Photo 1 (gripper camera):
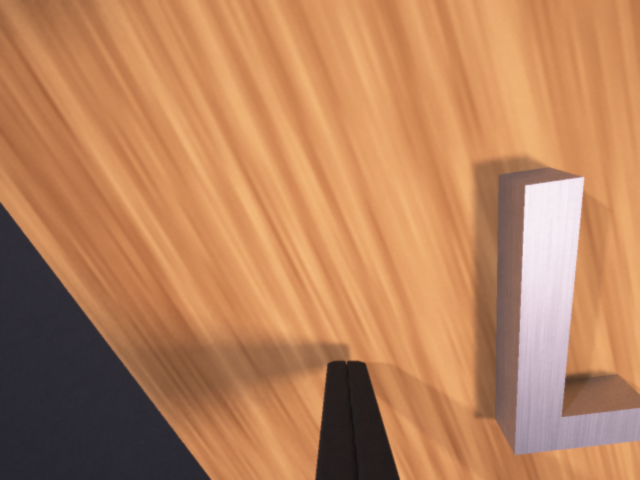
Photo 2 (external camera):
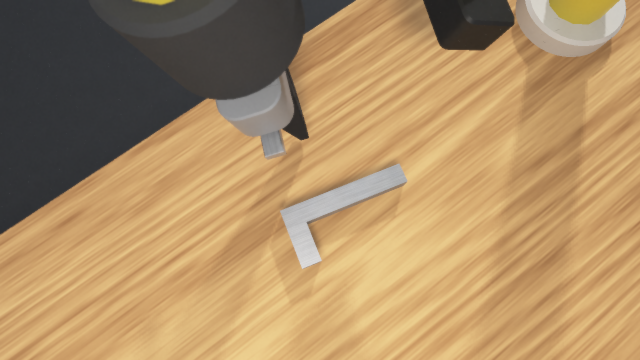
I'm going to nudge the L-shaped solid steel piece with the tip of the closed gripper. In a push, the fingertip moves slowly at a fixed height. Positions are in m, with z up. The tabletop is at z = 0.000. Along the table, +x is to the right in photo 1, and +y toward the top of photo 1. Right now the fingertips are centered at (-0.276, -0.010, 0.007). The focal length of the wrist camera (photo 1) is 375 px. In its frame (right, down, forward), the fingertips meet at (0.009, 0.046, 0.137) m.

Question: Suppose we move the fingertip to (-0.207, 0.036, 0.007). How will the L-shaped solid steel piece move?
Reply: It slides, and turns clockwise by about 25° (seen from above).

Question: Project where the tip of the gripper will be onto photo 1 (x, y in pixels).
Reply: (562, 246)

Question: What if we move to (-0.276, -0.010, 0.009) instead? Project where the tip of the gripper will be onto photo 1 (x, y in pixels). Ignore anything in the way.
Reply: (346, 370)
